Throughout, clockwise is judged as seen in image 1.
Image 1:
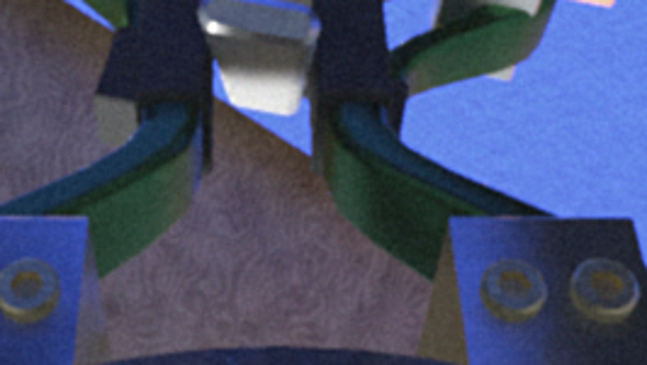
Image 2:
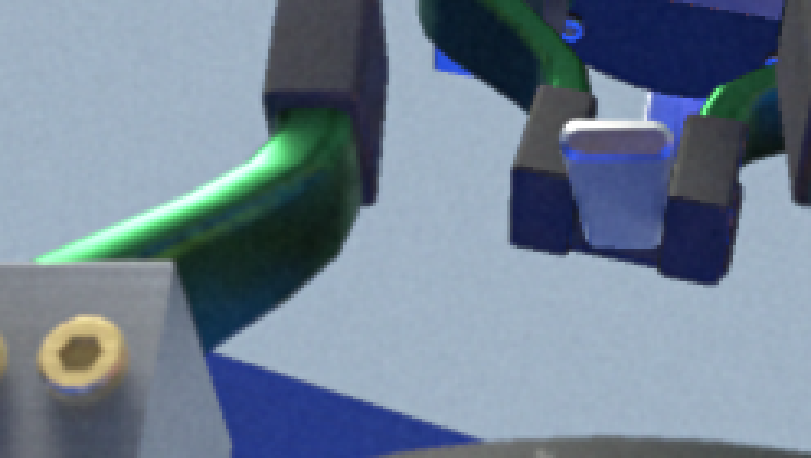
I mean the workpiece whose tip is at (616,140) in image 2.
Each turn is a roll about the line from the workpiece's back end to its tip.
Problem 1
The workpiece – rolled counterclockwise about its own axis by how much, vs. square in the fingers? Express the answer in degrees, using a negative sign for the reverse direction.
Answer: -11
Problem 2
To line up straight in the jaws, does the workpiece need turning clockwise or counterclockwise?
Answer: Counterclockwise
